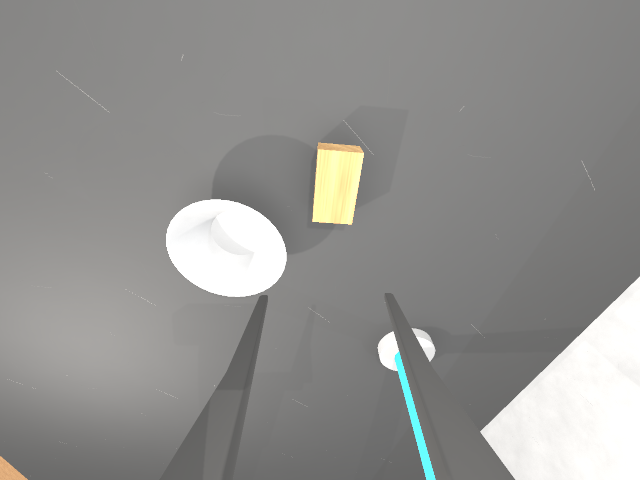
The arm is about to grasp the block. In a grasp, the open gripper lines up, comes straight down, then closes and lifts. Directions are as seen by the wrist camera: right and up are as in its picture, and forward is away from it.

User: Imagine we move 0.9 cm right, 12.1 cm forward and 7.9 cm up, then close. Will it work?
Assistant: No

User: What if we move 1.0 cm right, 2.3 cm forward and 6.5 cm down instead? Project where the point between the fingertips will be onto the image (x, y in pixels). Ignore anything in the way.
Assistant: [341, 392]

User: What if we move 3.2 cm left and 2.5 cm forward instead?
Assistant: [275, 287]

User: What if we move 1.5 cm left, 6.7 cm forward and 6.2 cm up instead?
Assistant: [304, 200]
